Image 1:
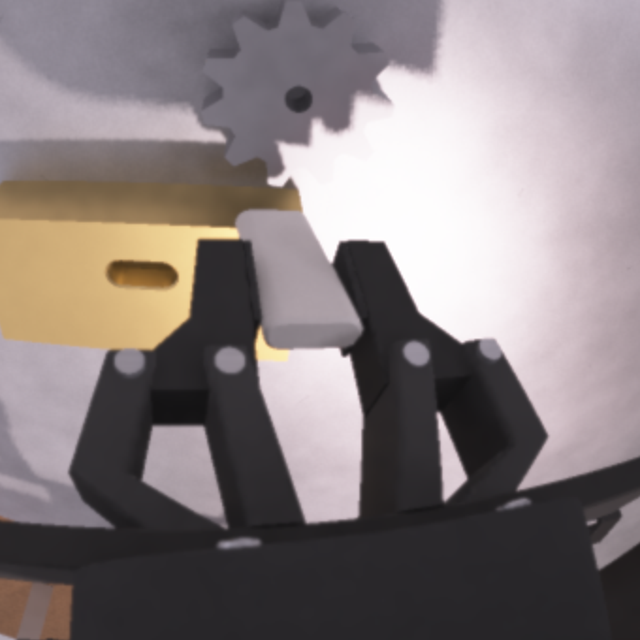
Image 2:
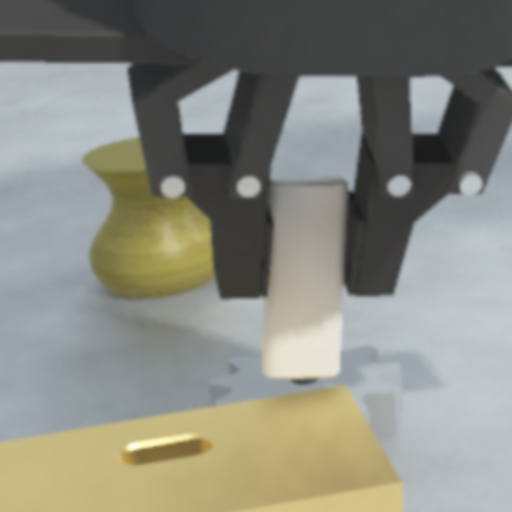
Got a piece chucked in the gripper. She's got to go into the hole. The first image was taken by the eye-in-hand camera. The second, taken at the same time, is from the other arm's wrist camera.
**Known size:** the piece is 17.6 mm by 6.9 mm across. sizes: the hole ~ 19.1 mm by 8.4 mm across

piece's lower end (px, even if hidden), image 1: x=271, y=222
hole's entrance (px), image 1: x=141, y=275
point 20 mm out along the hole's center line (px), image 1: x=126, y=324
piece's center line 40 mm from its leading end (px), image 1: x=309, y=322
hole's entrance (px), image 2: x=166, y=449
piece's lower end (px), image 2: x=300, y=374
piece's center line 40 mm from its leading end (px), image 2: x=307, y=197
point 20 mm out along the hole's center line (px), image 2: x=153, y=362
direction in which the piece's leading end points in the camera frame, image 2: [-0.03, 0.94, 0.33]
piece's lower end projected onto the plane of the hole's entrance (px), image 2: x=301, y=384
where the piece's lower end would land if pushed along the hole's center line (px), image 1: x=271, y=216
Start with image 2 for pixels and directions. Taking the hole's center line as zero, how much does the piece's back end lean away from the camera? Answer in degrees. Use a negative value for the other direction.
5.5
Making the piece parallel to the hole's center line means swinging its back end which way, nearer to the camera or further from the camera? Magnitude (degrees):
nearer, 5.5 deg
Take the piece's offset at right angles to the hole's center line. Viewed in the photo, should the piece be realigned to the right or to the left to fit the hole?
Left
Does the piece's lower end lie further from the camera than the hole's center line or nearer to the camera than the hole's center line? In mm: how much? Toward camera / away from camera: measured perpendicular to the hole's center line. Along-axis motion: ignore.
further, 23.4 mm
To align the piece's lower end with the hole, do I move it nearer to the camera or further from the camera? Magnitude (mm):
nearer, 23.4 mm
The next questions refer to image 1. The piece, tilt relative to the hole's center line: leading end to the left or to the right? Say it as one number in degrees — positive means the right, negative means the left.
-7.1
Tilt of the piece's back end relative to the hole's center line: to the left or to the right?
right
